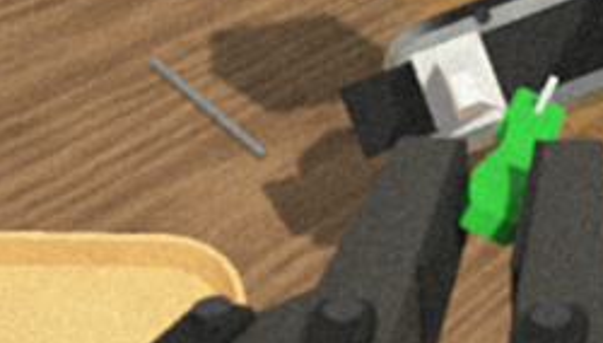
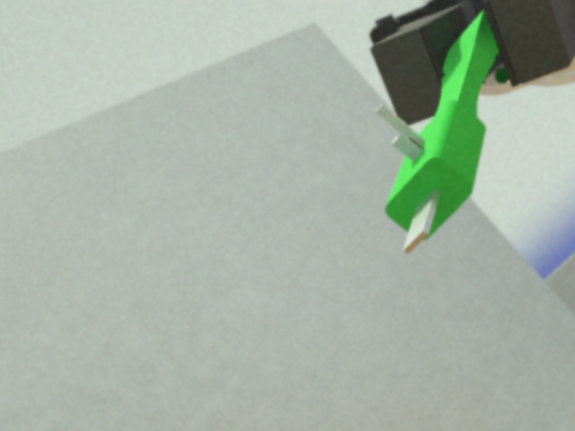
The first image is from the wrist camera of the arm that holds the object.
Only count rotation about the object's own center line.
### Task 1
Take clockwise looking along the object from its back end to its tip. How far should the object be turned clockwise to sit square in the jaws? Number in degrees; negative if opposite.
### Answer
-27
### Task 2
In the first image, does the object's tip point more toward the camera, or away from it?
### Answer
Away
